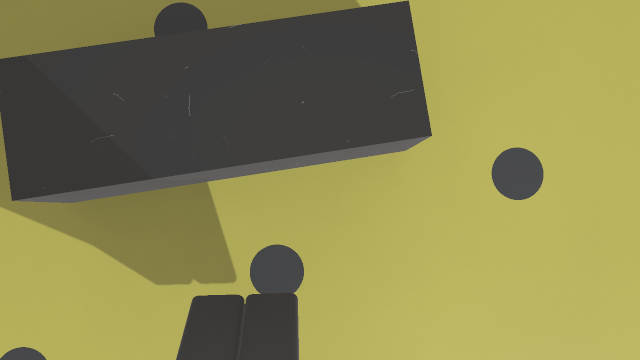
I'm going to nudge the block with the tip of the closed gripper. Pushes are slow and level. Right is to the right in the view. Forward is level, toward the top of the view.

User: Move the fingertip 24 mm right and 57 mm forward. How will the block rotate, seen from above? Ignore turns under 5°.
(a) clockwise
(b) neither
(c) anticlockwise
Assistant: c

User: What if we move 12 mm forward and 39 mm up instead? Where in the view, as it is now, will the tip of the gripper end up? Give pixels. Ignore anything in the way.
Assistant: [216, 315]

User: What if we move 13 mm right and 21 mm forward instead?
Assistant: [315, 227]
